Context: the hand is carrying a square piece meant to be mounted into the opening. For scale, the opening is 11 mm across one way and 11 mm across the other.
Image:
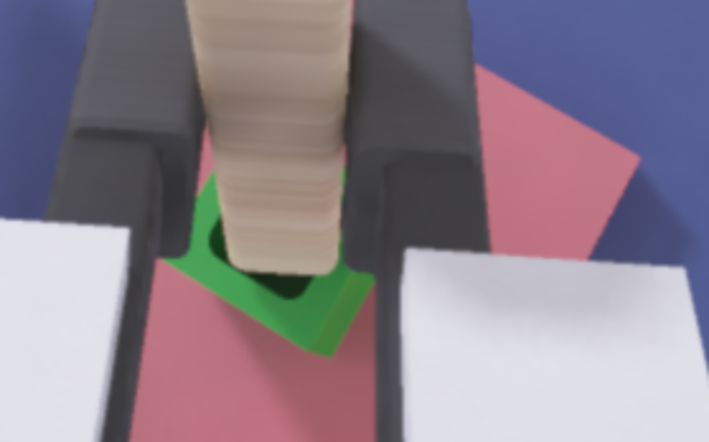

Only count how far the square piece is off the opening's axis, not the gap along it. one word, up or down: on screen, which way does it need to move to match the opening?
down

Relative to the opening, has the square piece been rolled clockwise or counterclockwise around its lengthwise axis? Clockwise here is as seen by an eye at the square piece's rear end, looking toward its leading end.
counterclockwise

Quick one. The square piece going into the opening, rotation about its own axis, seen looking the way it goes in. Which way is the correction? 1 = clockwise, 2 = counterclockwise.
1

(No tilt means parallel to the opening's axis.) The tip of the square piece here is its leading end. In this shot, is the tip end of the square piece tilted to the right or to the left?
It's tilted to the left.

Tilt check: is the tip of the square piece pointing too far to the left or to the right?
left

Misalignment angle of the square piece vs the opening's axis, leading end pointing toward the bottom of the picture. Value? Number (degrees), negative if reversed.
8.6

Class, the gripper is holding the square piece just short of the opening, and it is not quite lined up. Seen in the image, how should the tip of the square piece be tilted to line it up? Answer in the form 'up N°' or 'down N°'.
up 8.6°

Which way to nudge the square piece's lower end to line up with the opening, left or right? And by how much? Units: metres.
left, 0.0010 m

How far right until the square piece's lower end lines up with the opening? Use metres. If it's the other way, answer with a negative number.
-0.0010
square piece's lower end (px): [285, 217]
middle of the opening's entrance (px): [277, 227]
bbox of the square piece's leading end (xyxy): [227, 161, 342, 276]
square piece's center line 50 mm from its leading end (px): [277, 44]
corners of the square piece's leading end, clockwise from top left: [236, 161], [342, 167], [336, 276], [227, 269]
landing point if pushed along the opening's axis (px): [287, 219]
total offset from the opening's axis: 0.0013 m
